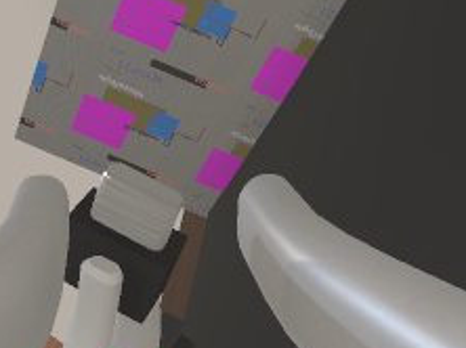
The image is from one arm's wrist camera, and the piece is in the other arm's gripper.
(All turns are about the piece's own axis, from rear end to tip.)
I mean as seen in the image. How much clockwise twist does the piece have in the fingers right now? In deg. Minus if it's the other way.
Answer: -6
